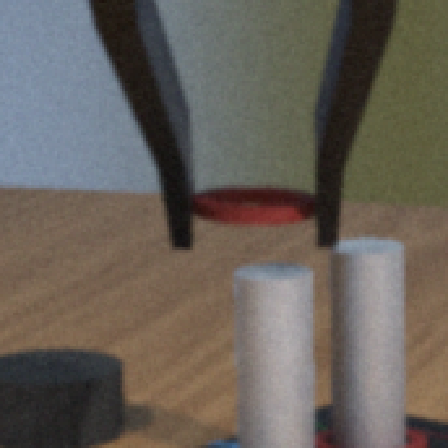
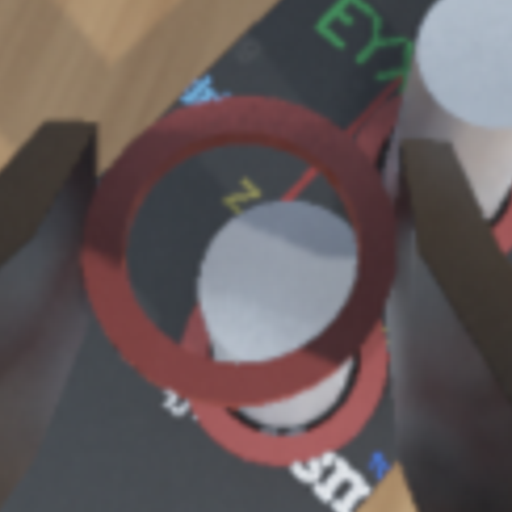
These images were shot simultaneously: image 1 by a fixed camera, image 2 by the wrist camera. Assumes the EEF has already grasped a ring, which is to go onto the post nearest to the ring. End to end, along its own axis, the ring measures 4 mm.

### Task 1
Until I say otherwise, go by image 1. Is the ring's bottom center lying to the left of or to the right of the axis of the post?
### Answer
left
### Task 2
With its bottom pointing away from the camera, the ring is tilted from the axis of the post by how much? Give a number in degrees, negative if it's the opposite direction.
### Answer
0
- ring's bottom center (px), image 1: [254, 213]
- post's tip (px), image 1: [273, 271]
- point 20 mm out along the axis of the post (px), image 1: [272, 195]
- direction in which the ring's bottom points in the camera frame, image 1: [-0.02, 0.99, 0.17]
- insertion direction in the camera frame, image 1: [0.01, 0.99, 0.17]
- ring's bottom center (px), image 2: [242, 252]
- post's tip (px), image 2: [286, 284]
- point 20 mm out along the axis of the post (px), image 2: [287, 243]
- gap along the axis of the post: 15 mm
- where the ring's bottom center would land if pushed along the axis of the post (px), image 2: [246, 283]
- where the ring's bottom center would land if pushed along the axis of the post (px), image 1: [255, 271]
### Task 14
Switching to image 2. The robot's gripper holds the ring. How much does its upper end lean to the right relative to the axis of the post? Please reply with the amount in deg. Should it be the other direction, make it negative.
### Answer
2
